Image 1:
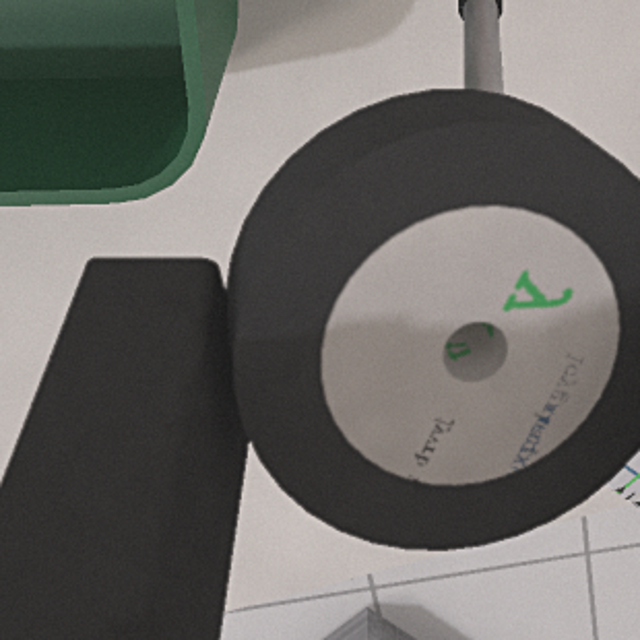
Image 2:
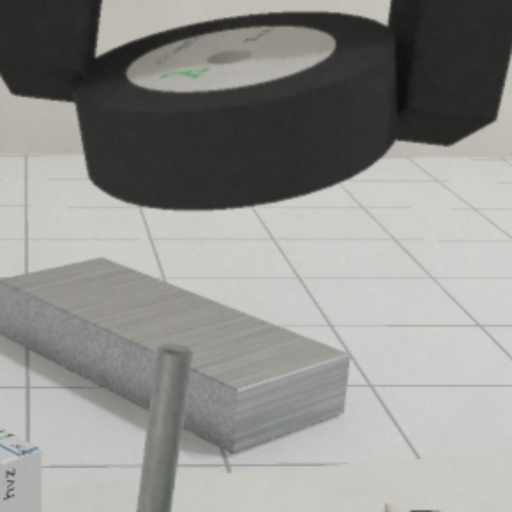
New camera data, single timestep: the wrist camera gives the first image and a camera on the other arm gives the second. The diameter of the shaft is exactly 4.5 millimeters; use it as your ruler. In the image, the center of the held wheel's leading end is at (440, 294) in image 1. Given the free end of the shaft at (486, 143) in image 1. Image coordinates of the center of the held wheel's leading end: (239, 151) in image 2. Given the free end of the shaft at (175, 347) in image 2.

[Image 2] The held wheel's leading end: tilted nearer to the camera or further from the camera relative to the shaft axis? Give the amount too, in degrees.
16 degrees further
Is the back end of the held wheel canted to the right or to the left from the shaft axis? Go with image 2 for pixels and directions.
Left
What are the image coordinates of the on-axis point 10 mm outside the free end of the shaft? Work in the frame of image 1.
(488, 198)
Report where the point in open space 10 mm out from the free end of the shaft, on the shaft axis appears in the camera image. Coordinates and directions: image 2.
(186, 267)
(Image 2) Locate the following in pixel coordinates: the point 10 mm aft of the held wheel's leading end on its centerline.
(230, 66)
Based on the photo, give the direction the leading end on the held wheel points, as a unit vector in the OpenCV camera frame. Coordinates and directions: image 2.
[0.17, 0.84, 0.52]
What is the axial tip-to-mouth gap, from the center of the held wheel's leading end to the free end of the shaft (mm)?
24.2
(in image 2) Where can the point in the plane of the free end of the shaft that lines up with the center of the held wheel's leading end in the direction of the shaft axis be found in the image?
(211, 351)
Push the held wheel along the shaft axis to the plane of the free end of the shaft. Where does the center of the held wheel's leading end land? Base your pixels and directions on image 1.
(443, 143)
